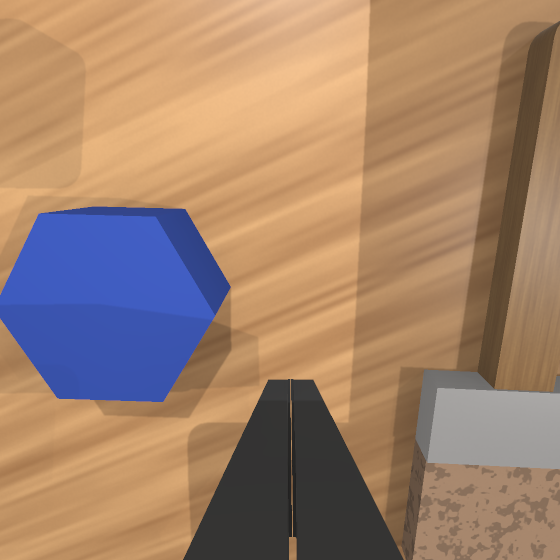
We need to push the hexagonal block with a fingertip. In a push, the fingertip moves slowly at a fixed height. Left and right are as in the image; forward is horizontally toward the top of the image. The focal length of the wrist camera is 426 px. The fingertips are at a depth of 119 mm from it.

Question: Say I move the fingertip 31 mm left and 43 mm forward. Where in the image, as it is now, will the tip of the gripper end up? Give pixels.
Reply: (169, 254)

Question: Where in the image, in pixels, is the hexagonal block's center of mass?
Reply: (126, 296)

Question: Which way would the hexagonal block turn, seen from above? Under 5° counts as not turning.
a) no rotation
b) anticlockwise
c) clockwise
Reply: b
